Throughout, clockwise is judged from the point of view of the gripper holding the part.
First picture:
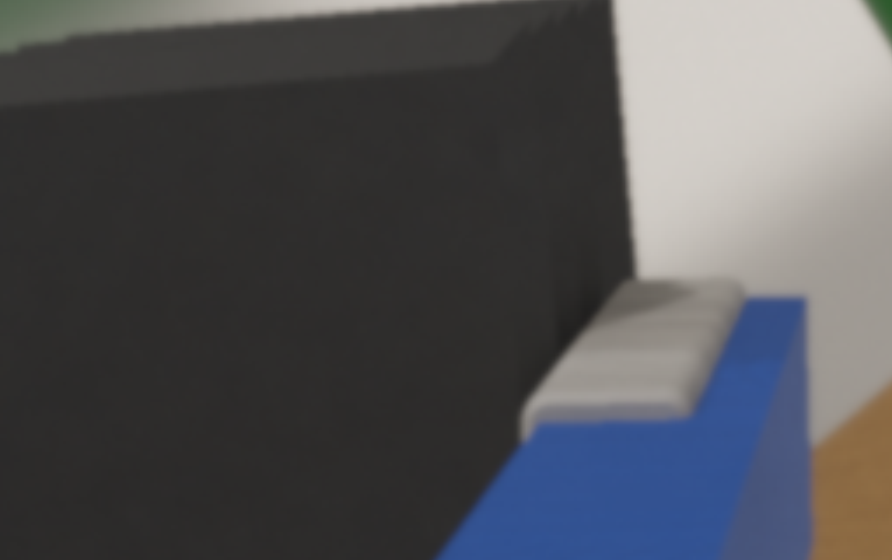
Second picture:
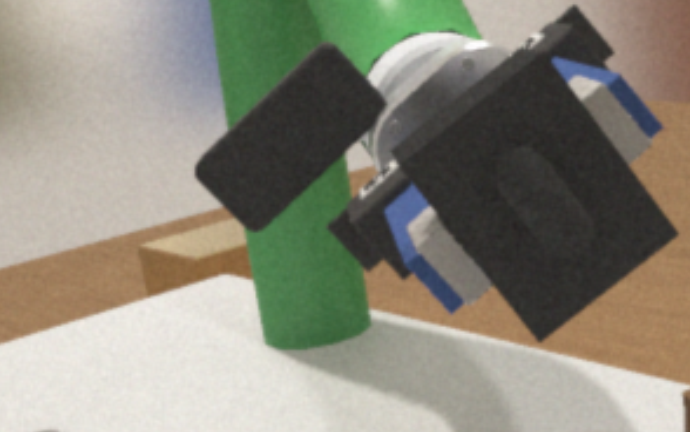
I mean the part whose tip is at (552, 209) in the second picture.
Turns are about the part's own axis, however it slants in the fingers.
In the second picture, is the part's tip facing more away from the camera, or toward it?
toward
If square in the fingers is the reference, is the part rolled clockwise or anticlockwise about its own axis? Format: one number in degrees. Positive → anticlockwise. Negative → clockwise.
3.6
